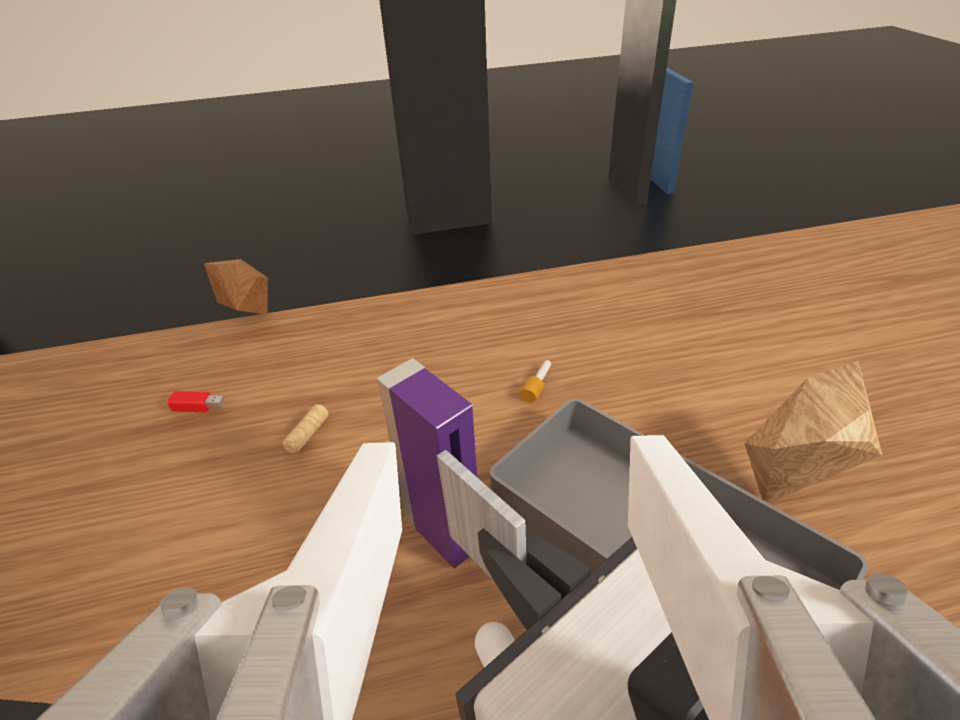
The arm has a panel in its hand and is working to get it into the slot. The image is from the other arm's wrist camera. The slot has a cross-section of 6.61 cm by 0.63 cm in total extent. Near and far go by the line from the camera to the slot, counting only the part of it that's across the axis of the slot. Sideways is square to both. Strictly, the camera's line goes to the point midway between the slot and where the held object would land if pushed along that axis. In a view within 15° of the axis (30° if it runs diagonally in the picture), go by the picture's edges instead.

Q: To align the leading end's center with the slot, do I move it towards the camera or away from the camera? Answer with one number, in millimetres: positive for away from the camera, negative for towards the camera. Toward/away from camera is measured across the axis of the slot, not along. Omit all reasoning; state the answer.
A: 0.3

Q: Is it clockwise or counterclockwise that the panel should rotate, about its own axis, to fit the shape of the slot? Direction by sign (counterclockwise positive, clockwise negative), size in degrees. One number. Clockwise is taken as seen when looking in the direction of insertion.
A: 0

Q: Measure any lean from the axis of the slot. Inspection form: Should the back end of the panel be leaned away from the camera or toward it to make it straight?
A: The back end should be leaned 3° away from the camera.

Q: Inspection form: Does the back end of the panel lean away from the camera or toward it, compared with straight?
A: The back end leans 3° toward the camera.

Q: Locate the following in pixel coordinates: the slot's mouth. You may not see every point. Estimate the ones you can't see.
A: (458, 474)

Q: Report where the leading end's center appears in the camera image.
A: (447, 495)

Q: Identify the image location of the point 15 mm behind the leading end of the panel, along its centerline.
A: (465, 512)

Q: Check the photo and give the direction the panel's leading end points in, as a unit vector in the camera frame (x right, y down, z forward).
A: [-0.64, -0.44, 0.63]

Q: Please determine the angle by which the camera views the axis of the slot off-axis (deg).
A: 59

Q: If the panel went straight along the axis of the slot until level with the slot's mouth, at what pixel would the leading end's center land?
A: (443, 490)

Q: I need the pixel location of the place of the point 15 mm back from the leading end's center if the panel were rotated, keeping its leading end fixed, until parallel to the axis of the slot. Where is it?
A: (466, 512)

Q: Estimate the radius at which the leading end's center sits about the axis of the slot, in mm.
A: 11.9
